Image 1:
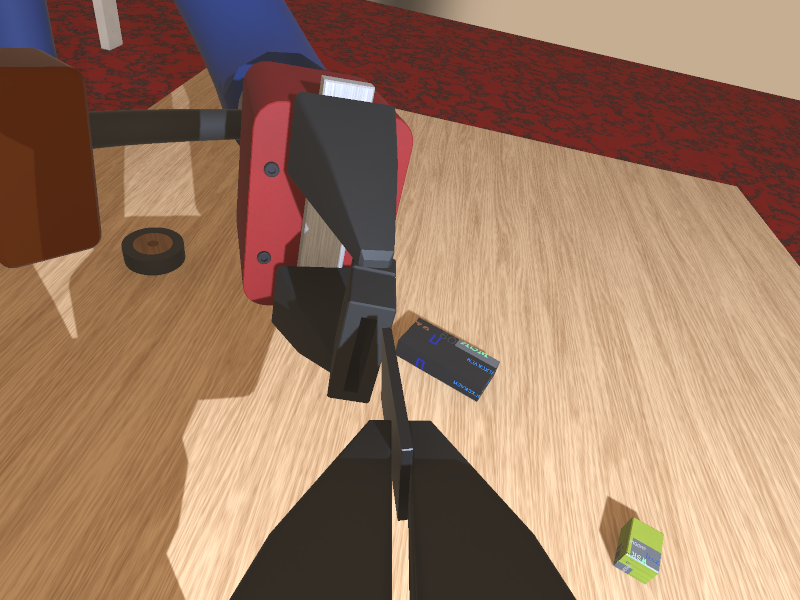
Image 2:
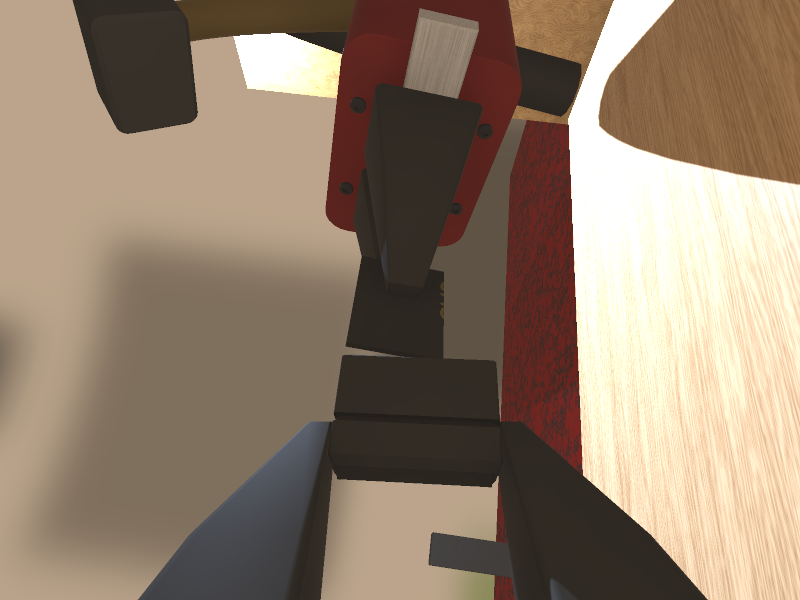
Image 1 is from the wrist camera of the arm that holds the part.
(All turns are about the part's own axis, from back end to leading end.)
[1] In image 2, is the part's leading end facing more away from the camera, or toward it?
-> toward
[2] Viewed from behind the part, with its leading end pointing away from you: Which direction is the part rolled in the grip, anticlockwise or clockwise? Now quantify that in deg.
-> 0.1° clockwise
